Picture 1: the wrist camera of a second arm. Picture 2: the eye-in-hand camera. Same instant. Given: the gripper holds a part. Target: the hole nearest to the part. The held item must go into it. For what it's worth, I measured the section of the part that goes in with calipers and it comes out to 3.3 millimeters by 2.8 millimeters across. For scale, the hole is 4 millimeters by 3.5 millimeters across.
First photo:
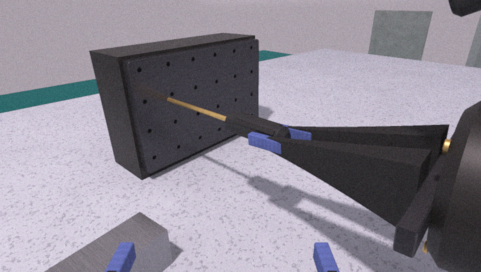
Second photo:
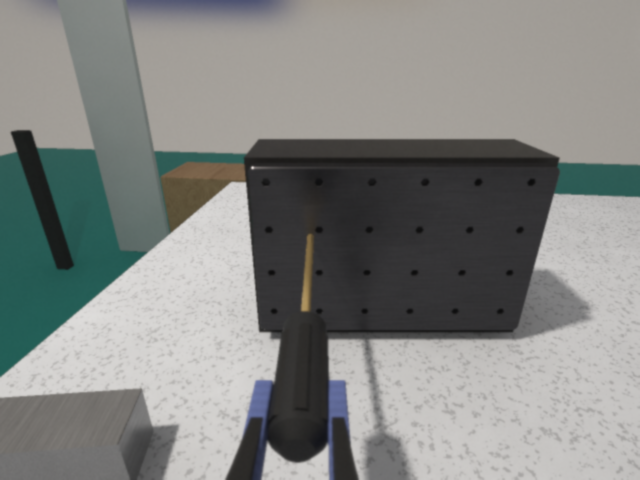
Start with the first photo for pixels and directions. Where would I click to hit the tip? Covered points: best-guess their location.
x=168, y=99
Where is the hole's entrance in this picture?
x=172, y=94
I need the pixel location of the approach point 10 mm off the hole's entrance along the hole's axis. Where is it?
x=179, y=96
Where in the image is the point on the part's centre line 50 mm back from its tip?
x=210, y=113
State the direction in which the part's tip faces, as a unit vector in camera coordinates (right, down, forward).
[-0.73, -0.28, 0.62]
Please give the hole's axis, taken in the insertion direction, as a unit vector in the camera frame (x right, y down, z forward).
[-0.73, -0.28, 0.62]
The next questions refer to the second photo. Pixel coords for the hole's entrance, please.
x=319, y=230
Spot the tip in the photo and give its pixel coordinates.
x=310, y=236
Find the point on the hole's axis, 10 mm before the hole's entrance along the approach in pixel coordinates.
x=319, y=238
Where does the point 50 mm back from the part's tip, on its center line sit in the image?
x=307, y=291
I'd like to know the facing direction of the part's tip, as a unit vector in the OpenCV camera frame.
[0.00, -0.43, 0.90]
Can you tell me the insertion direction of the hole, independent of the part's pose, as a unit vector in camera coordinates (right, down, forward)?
[0.00, -0.43, 0.90]
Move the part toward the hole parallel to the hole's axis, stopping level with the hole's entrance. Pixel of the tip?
x=310, y=236
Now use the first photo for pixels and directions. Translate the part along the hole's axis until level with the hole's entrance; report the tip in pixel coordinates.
x=168, y=99
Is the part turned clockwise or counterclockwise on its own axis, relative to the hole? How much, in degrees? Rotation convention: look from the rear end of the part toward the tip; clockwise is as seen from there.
Unclear from this view: somewhere between 5° clockwise and 32° counterclockwise. I'd look again from closer, or from another side.
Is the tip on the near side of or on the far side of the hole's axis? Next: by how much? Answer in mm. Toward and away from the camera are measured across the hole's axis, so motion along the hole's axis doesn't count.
near side, 2 mm
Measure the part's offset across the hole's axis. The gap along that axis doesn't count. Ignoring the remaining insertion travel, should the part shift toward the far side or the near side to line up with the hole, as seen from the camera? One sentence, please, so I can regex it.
It should shift toward the far side.
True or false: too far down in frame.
True
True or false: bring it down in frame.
False
